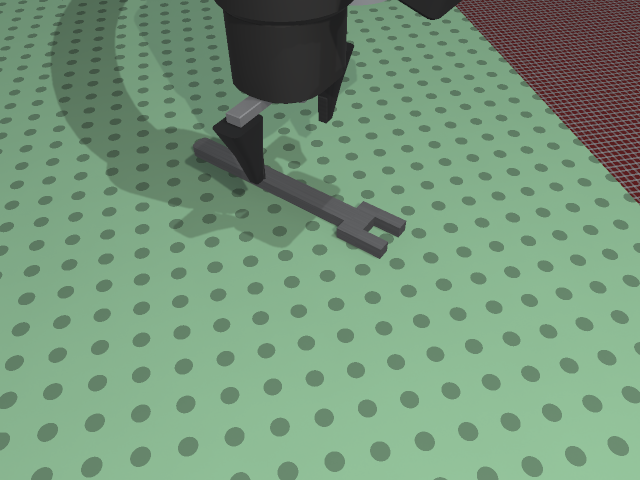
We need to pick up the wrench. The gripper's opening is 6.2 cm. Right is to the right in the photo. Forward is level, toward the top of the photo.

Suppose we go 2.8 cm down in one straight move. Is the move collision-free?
Yes
